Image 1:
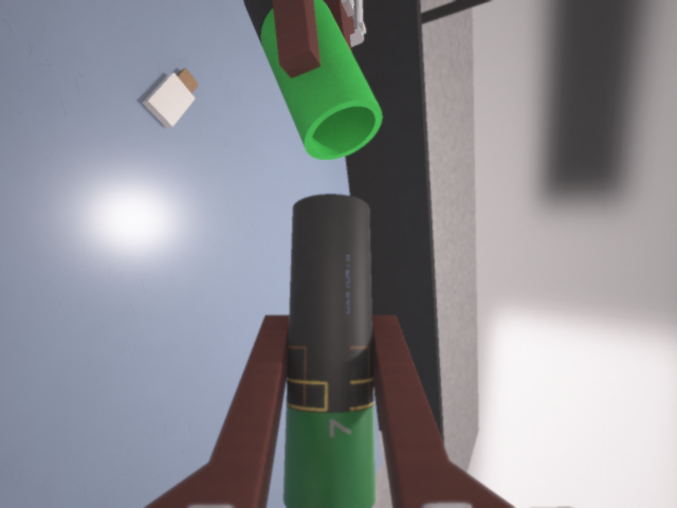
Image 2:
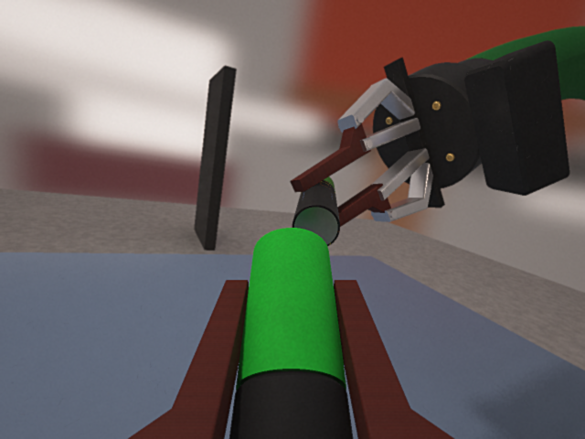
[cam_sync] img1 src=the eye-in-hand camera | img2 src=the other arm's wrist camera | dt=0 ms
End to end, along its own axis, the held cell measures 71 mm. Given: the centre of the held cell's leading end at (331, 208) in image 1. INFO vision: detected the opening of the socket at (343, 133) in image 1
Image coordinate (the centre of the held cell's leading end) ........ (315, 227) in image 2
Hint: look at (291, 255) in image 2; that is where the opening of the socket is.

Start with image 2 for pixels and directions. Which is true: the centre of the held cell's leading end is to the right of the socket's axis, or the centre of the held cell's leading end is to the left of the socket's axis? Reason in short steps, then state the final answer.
Tip at (315, 227), socket at (291, 255)
Gap along the axis ≈ 25.1 mm
Pushed straight in, it lands at (320, 273)
Its miss has a component of 28.0 px right
Scale that way ≈ 2.79 px/mm
Offset = 28.0 / 2.79 = 10.0 mm
Final answer: right
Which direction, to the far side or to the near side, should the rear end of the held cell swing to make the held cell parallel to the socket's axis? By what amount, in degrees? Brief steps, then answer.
Tip at (315, 227)
50 mm back along its center line: (317, 196)
If it were straight, that would be at (310, 167)
The difference has a component of 26.1 px to the far side
At about 1.45 px/mm, that's 26.1 / 1.45 = 18.0 mm
Its rear end leans asin(18.0 / 50) = 21° that way, so its tip points to the near side
Final answer: near side, 21°
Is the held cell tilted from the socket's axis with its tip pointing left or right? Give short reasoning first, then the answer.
Tip at (315, 227)
50 mm back along its center line: (317, 196)
If it were straight, that would be at (310, 167)
The difference has a component of 6.9 px right
At about 1.74 px/mm, that's 6.9 / 1.74 = 4.0 mm
Its rear end leans asin(4.0 / 50) = 5° that way, so its tip points left
Final answer: left
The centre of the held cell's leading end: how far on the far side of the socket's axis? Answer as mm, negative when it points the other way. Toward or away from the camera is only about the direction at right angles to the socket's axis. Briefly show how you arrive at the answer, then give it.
Image 2: tip at (315, 227), socket at (291, 255)
Image 1: tip at (331, 208), socket at (343, 133)
Let g be the gap along the axis, d the offset away from image 2's camera, and s the offset to the right in image 2
s ≈ 10.0 mm
In image 2 it looks 11.8 mm out along the axis: 0.74 g - 0.67 d + 0.04 s = 11.8
In image 1 it looks -11.7 mm across the axis (right is positive): -1.0 d - 0.08 s = -11.7
Solving: g = 25.3 mm, d = 10.9 mm
Final answer: 10.9
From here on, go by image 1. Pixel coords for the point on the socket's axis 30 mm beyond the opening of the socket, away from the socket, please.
(381, 215)
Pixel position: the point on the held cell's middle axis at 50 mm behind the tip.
(330, 403)
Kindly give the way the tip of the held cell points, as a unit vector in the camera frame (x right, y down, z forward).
[0.00, -0.97, 0.23]
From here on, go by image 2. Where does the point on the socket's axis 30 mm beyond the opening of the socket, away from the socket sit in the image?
(291, 202)
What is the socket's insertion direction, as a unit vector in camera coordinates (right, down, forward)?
[0.00, 0.67, -0.74]
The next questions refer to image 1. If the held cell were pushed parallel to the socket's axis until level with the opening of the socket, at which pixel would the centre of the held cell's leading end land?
(300, 135)
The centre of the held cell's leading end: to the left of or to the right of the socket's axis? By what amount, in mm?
left, 12.3 mm
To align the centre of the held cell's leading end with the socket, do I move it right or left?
right
